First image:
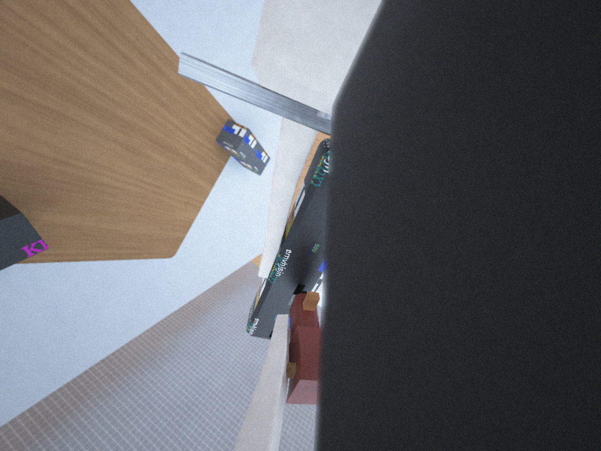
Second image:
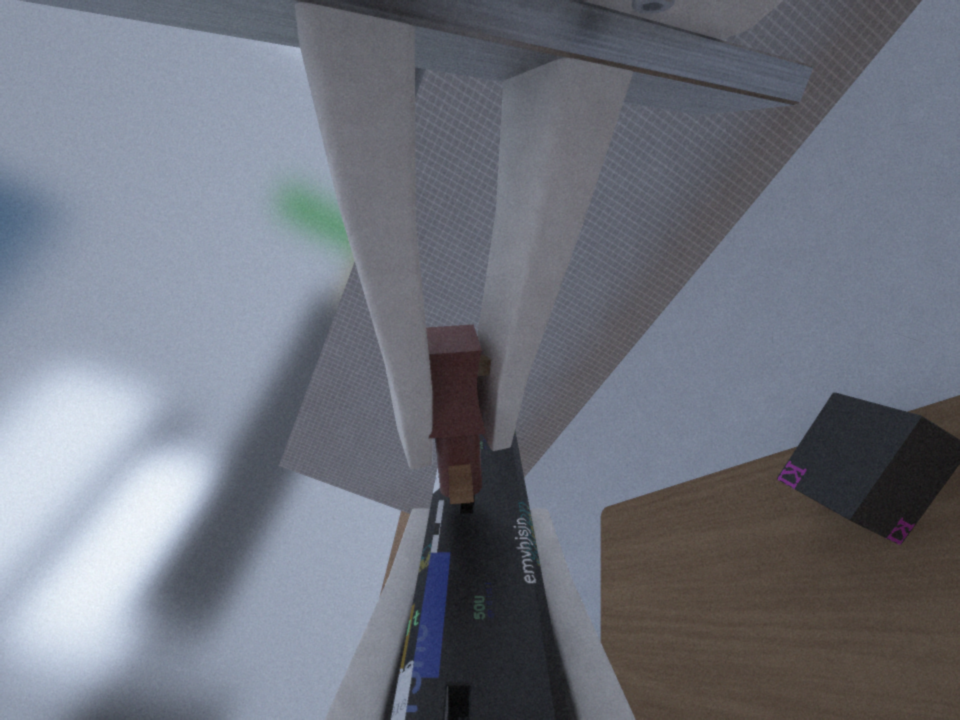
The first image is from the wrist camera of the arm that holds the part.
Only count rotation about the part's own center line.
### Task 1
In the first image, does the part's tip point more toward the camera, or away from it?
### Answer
Away

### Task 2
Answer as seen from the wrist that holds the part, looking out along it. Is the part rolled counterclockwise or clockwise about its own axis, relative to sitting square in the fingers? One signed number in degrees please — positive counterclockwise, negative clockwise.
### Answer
-17

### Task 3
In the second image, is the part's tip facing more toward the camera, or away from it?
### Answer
Away

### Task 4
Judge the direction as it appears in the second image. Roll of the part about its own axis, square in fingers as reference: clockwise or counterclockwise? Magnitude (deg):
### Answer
17 deg clockwise

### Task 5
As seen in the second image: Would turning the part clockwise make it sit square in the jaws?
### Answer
No
